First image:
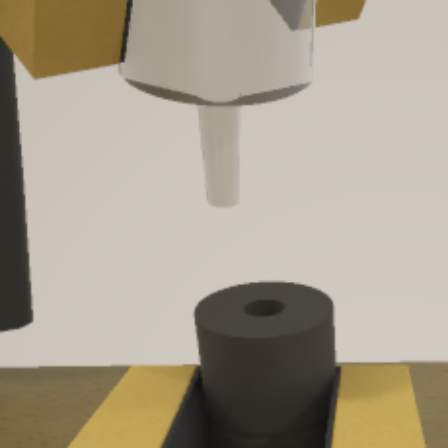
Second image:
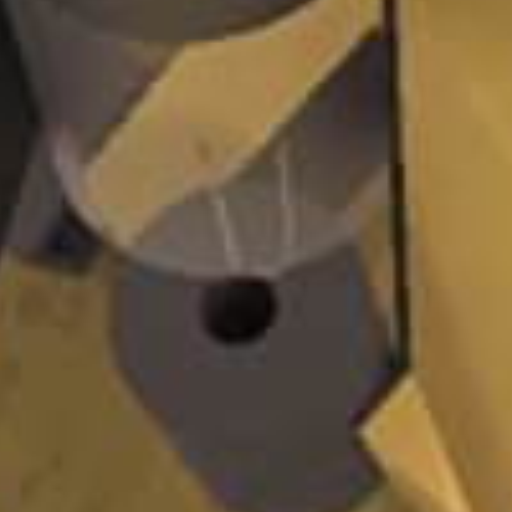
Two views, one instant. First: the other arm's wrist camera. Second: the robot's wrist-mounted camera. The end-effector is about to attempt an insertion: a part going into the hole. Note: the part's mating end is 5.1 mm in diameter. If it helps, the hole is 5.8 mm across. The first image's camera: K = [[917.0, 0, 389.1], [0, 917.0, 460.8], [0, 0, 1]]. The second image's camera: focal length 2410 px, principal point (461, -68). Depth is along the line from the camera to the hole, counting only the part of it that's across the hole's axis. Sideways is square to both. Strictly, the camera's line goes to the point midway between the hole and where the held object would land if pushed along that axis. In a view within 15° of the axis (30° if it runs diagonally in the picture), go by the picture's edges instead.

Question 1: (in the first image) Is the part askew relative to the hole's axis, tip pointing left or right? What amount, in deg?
left, 3 degrees

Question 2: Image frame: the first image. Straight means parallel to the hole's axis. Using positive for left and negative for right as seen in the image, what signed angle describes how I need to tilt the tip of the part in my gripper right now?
-3°

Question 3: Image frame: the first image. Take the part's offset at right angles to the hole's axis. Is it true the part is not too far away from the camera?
Yes

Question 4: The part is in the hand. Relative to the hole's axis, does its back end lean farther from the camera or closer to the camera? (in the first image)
closer

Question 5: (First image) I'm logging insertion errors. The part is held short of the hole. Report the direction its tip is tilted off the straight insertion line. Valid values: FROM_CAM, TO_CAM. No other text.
FROM_CAM
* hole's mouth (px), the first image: (264, 307)
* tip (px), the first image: (223, 200)
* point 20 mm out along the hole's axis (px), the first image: (251, 161)
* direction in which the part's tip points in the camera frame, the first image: [-0.08, 0.73, 0.68]
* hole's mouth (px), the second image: (238, 307)
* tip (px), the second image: (262, 250)
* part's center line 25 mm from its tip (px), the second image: (221, 37)
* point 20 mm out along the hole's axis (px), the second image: (189, 214)
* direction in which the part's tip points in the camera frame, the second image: [0.03, 0.60, 0.80]
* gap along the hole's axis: 15.7 mm
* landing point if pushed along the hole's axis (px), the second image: (294, 320)
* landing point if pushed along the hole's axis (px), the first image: (234, 313)

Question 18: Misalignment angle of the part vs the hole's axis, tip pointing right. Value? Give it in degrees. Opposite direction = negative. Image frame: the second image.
-7

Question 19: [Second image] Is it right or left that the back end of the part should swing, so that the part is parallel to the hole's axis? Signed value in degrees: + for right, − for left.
-7
